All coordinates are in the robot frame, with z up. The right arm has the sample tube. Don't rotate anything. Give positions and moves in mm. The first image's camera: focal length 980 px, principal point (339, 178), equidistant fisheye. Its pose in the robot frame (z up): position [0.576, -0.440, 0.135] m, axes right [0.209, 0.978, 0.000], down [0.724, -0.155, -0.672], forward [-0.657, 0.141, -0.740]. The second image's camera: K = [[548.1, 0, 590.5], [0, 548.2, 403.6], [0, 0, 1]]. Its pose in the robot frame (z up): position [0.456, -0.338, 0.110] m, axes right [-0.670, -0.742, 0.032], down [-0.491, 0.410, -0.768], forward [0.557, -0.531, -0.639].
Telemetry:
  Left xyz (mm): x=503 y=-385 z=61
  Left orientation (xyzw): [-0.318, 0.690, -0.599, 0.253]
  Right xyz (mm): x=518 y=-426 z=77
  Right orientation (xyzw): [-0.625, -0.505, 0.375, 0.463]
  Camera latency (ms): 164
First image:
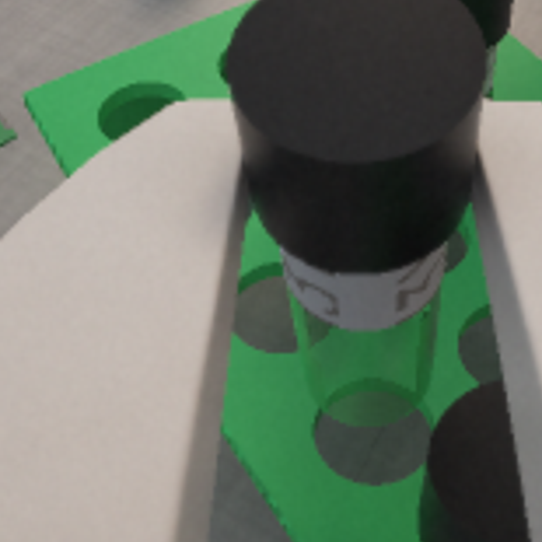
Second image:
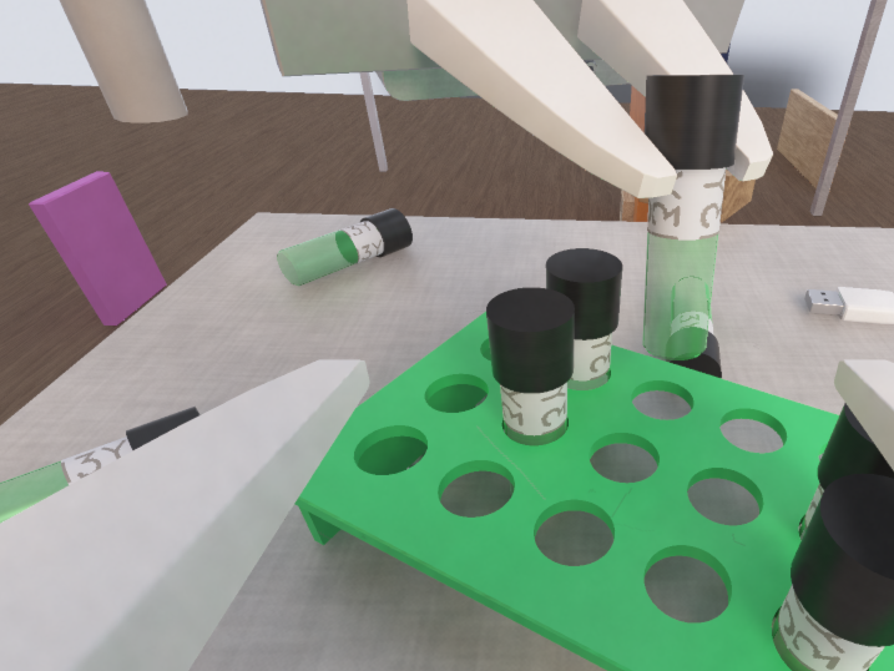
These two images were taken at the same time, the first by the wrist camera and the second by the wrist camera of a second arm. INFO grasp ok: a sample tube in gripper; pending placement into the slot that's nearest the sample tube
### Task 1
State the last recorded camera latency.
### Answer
164 ms
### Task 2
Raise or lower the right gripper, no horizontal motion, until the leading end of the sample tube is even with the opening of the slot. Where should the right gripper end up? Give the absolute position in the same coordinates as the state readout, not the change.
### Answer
x=518 y=-426 z=62
